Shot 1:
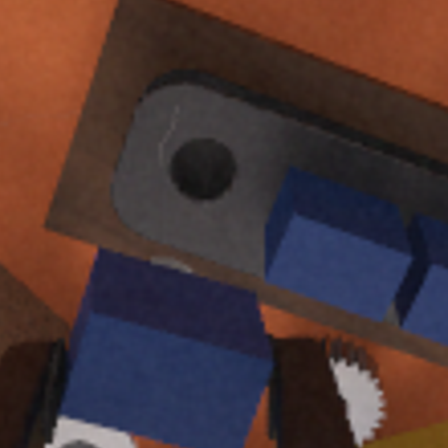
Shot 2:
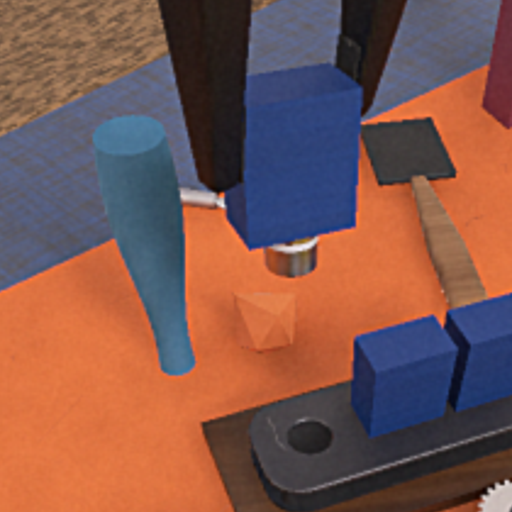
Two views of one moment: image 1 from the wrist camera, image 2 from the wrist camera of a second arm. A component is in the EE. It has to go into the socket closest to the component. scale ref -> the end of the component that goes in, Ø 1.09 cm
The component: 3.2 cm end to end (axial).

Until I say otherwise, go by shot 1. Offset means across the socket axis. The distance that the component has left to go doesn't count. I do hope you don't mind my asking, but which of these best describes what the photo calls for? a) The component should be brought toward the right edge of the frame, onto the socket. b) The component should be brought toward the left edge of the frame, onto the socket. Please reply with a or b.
a

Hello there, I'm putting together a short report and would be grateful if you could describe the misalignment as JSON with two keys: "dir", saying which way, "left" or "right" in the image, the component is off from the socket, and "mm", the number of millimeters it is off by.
{"dir": "left", "mm": 3.7}

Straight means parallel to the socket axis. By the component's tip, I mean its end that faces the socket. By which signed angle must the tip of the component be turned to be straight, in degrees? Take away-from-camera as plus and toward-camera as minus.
-6°

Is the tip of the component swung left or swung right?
It's swung left.

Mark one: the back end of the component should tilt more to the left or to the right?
left

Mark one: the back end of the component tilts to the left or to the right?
right
